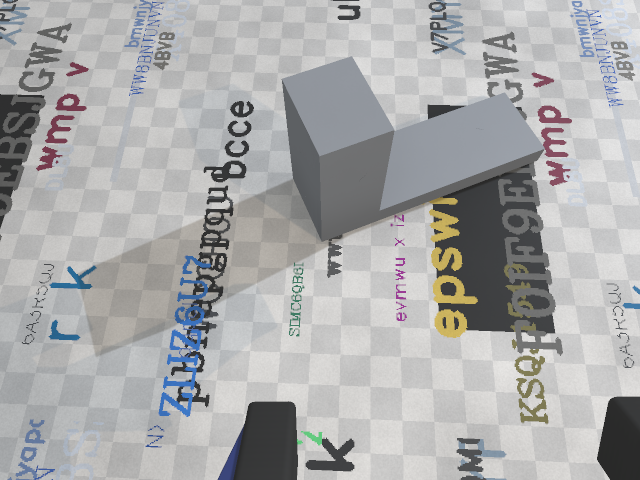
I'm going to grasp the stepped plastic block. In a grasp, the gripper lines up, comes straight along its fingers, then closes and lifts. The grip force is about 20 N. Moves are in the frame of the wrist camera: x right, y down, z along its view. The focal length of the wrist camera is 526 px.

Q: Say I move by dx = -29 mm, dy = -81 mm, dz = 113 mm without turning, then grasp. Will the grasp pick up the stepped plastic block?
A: Yes.

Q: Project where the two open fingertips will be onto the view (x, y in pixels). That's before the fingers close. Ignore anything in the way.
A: [241, 143] and [390, 141]

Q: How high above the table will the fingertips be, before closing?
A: 44 mm

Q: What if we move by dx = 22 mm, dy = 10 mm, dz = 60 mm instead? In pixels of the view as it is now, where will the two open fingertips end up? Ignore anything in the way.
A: [372, 395] and [568, 392]

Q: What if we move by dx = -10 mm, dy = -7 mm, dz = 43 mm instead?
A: [269, 353] and [487, 350]

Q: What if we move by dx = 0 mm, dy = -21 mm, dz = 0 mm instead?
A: [297, 330] and [601, 325]

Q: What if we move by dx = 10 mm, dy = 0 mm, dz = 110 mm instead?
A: [333, 336] and [485, 334]
